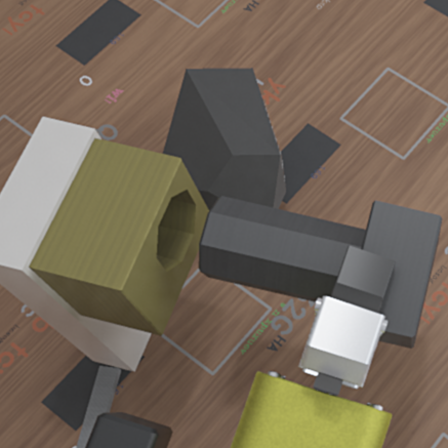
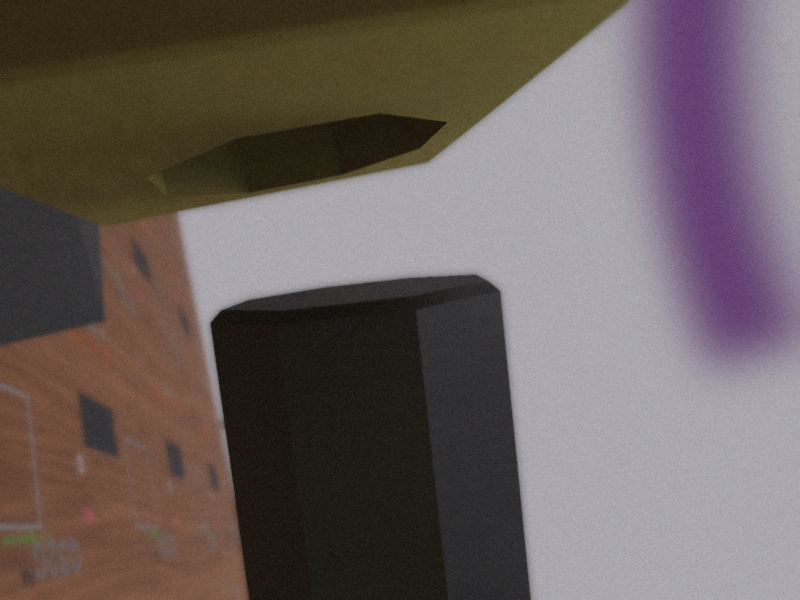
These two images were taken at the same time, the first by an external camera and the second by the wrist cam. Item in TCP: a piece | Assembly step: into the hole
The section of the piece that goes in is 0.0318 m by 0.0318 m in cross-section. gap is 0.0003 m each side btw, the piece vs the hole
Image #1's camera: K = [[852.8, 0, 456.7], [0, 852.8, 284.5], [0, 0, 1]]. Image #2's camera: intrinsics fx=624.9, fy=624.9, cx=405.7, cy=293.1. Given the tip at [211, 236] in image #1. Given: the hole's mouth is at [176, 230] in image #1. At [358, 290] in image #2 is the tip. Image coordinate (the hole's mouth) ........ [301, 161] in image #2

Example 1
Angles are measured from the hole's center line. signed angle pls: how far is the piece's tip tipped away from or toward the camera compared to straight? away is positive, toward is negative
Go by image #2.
-3°

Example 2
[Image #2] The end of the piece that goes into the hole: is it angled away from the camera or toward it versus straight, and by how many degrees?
Toward the camera, 3°

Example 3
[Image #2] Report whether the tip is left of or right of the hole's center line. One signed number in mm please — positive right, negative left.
3.1
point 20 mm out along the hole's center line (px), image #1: [222, 241]
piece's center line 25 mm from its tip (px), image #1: [272, 250]
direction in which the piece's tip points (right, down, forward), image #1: [-0.97, -0.23, -0.02]
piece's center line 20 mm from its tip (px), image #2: [377, 453]
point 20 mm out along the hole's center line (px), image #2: [340, 327]
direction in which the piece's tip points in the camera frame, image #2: [-0.11, -0.99, -0.09]
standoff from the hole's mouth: 16.2 mm
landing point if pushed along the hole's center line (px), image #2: [327, 156]
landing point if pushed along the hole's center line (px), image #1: [174, 227]

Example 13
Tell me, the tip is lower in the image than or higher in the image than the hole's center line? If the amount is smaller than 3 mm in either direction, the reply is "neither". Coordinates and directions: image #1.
neither
